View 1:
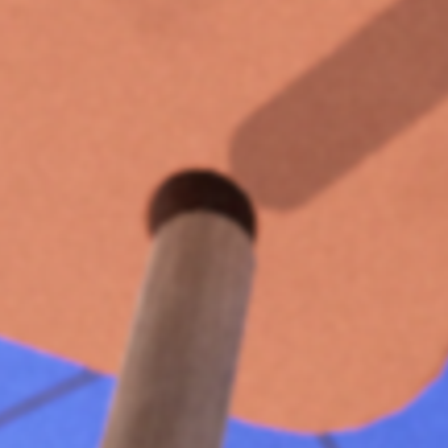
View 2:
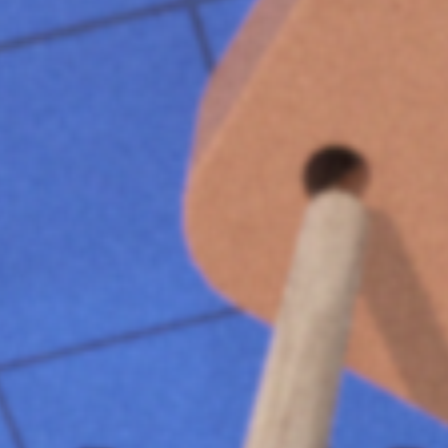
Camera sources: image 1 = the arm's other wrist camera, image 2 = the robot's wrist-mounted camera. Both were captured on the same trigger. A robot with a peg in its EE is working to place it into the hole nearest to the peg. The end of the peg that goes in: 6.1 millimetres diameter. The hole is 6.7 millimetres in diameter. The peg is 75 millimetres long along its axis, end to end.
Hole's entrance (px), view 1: [202, 222]
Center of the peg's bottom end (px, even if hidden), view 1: [204, 257]
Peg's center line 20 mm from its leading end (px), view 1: [167, 423]
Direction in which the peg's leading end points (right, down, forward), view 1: [0.00, -0.56, 0.83]
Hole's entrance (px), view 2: [337, 179]
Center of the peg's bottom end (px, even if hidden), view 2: [337, 219]
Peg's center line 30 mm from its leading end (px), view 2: [301, 385]
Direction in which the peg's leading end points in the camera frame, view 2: [0.00, -0.56, 0.83]
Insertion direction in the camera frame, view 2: [-0.12, -0.48, 0.87]
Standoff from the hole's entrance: 6.7 mm
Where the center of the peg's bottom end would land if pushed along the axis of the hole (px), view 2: [336, 195]
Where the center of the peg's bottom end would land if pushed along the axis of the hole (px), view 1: [228, 218]

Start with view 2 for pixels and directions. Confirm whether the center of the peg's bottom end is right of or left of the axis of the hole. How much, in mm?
Left, 0.2 mm

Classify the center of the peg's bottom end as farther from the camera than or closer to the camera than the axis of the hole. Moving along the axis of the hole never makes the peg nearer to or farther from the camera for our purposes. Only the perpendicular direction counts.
Farther

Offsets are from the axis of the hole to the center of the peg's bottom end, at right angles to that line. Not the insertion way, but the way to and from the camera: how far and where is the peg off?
1.6 mm too far from the camera

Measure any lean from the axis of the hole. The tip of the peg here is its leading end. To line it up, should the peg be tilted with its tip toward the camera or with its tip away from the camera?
Tilt it 5° with its tip away from the camera.

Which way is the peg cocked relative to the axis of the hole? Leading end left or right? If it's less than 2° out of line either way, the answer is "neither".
Right

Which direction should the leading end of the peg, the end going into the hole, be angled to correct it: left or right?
left
